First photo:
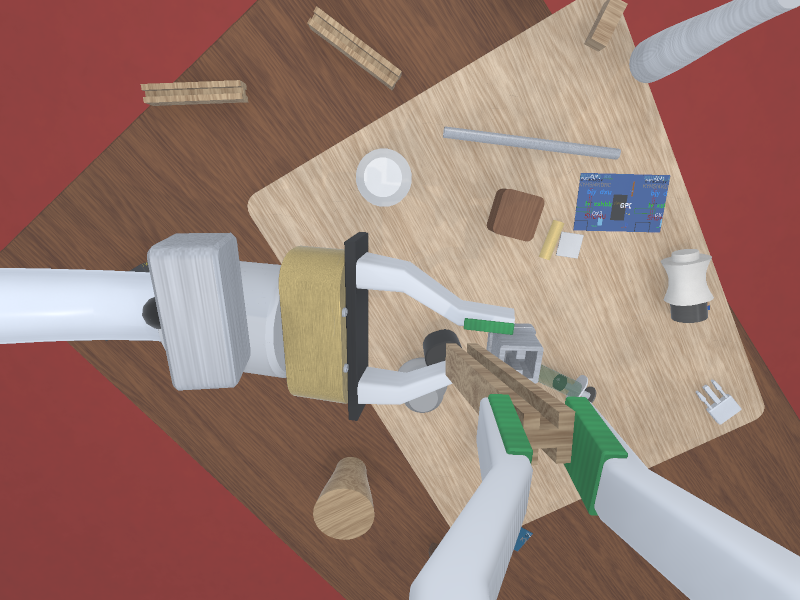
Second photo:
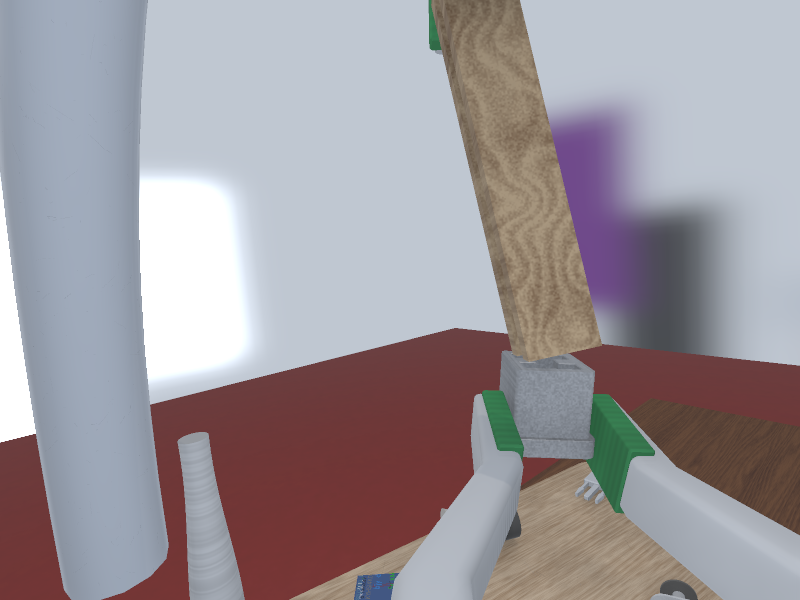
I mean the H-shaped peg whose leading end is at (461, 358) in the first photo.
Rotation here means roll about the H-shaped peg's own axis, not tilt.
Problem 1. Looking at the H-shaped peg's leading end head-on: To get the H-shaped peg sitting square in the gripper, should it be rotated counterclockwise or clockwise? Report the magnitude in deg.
Counterclockwise, 1°
